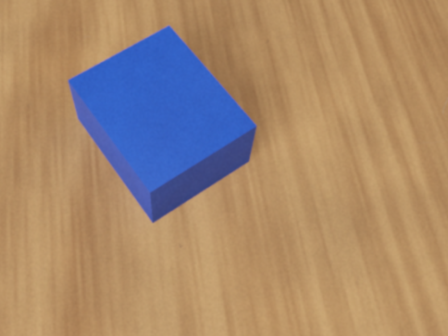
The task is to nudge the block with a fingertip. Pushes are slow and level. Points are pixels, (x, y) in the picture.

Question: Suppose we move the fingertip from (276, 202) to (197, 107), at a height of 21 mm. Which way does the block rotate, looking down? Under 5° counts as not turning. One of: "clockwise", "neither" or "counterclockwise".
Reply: counterclockwise
